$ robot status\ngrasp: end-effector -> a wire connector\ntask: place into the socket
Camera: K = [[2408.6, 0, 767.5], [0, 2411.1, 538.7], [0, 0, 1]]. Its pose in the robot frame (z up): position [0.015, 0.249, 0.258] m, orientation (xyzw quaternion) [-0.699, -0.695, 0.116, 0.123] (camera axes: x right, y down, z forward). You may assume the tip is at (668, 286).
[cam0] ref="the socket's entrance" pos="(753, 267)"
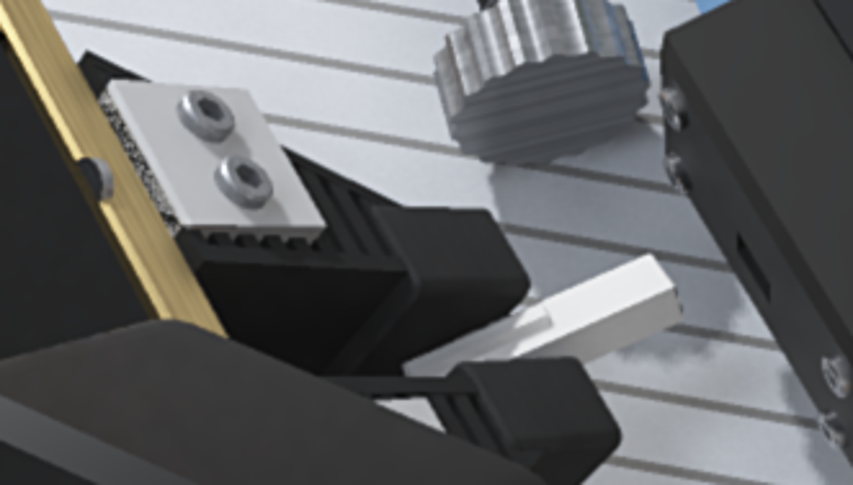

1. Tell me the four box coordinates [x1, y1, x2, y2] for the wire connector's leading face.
[651, 253, 686, 319]

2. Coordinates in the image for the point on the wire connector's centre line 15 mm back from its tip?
(538, 343)

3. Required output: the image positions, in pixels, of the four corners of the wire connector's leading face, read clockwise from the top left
(651, 253), (675, 285), (686, 319), (662, 286)

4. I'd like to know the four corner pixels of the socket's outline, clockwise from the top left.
(736, 229), (771, 285), (770, 305), (736, 250)

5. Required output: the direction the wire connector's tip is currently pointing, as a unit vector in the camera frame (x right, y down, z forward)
[0.90, -0.41, 0.15]

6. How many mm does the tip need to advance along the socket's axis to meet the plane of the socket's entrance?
9 mm

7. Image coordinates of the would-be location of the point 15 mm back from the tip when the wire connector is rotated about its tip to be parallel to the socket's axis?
(541, 349)

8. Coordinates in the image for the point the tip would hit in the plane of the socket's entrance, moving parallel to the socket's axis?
(745, 247)

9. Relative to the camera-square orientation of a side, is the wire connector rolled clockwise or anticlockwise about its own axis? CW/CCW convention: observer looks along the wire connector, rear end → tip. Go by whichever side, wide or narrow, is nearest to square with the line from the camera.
clockwise

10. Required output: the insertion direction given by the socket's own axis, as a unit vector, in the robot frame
[-0.48, 0.88, 0.00]

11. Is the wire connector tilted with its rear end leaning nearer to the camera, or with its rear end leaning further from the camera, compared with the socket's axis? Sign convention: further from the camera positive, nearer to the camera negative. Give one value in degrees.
1.2

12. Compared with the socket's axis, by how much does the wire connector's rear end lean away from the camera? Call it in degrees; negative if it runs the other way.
1.2

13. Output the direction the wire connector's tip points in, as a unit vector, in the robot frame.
[-0.44, 0.90, 0.00]

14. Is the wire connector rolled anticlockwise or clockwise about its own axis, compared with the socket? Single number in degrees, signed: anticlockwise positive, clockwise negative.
30.4

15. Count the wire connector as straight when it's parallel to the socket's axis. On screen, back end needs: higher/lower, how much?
Lower, 2.6°

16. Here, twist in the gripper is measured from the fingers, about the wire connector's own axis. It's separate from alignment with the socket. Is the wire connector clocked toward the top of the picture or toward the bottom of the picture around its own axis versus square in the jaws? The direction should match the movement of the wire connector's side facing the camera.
up

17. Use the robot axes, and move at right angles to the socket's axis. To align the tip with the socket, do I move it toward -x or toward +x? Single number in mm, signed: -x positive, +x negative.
-2

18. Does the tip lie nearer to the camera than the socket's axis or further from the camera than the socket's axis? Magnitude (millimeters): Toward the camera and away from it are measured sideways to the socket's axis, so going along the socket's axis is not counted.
nearer, 1 mm
